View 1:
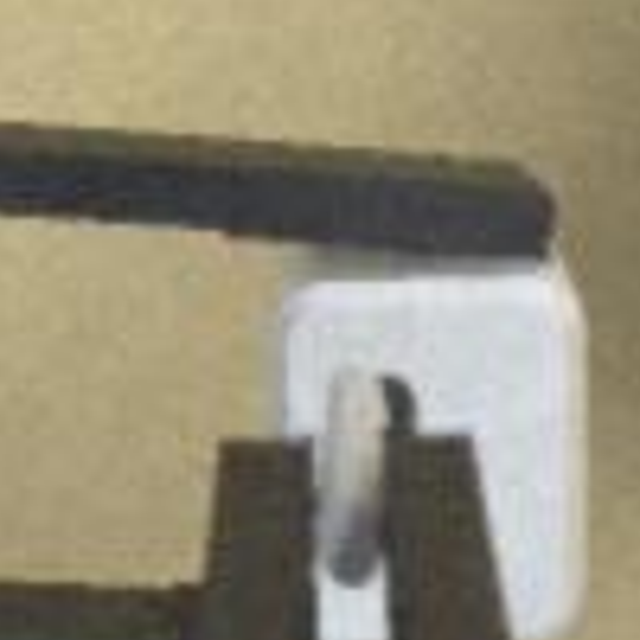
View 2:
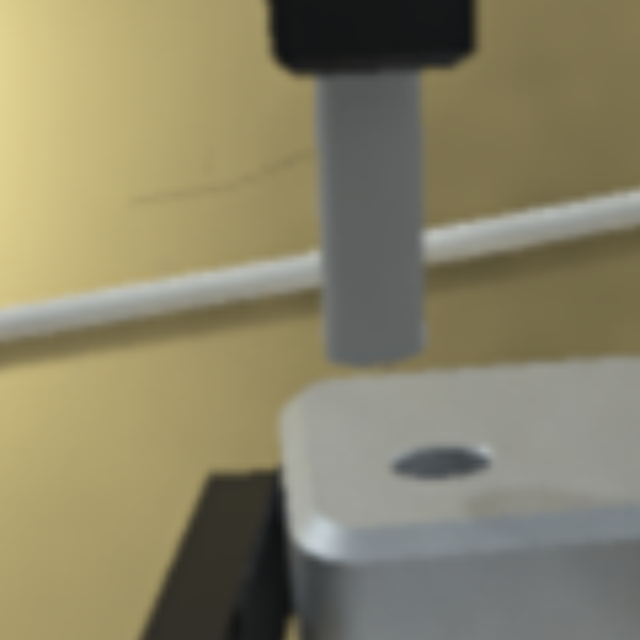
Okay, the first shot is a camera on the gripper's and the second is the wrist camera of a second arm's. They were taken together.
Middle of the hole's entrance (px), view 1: x=390, y=417
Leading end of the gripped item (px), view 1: x=357, y=406
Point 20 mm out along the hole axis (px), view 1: x=398, y=504
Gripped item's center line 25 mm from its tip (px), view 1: x=348, y=528
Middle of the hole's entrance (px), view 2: x=441, y=461
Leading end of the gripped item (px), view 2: x=375, y=350
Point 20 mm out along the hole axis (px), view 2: x=435, y=208
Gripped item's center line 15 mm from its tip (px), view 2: x=369, y=149
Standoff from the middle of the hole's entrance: 11 mm
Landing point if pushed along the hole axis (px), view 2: x=380, y=485
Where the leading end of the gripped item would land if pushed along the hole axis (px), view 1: x=355, y=364

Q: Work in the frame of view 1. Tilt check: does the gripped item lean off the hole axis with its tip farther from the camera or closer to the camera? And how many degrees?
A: Closer, 0.2 degrees

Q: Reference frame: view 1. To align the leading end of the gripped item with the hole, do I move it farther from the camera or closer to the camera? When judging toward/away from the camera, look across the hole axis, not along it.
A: Farther

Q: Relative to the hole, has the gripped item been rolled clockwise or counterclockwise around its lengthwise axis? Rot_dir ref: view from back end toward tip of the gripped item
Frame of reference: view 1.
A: Counterclockwise

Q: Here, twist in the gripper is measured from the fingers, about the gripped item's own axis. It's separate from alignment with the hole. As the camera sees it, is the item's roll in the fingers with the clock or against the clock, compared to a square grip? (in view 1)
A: against the clock

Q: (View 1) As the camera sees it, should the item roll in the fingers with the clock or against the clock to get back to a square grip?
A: with the clock

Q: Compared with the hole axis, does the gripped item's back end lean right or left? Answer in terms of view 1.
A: Left

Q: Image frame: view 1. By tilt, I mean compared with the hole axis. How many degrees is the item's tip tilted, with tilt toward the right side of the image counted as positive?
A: 2.3°
